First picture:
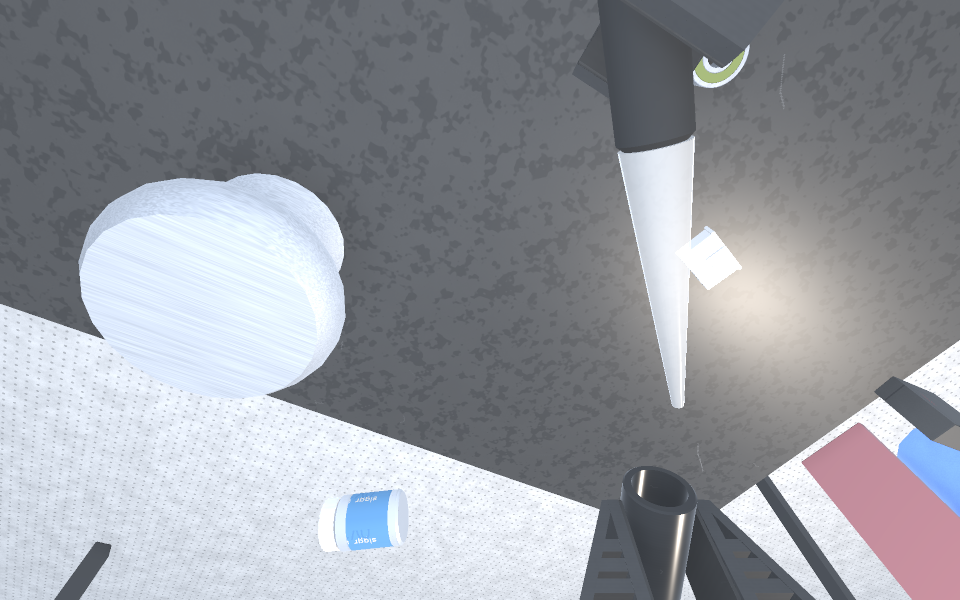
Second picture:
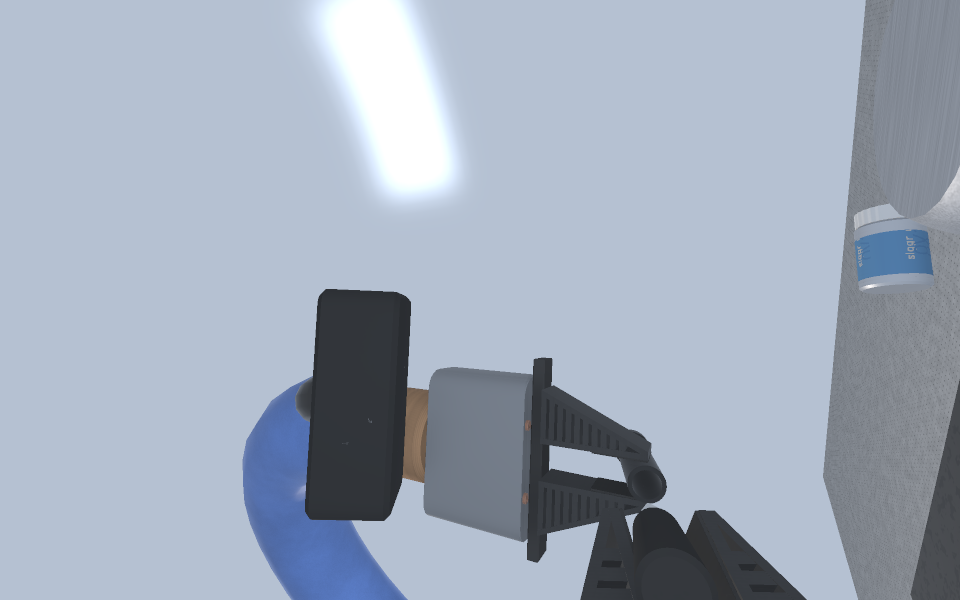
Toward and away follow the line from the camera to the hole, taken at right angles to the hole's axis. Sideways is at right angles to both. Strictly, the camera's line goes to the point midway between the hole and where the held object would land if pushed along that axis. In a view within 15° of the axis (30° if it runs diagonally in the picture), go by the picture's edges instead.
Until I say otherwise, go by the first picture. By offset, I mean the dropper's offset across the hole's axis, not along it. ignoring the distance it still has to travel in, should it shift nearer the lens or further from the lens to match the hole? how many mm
further from the lens, 2.2 mm

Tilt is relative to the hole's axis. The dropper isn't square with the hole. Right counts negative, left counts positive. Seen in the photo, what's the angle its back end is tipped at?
10°

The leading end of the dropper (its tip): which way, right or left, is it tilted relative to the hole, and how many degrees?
Right, 10°

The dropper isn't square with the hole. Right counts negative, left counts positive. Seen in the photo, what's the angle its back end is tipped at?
10°

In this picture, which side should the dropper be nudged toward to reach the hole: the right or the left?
It should be nudged toward the left.

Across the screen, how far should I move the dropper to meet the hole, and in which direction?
1.4 mm to the left

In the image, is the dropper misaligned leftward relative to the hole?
No

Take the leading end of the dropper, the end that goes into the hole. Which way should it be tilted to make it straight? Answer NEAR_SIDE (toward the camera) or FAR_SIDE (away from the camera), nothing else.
NEAR_SIDE

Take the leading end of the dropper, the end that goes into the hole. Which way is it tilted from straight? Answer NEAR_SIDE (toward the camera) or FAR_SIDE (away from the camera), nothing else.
FAR_SIDE
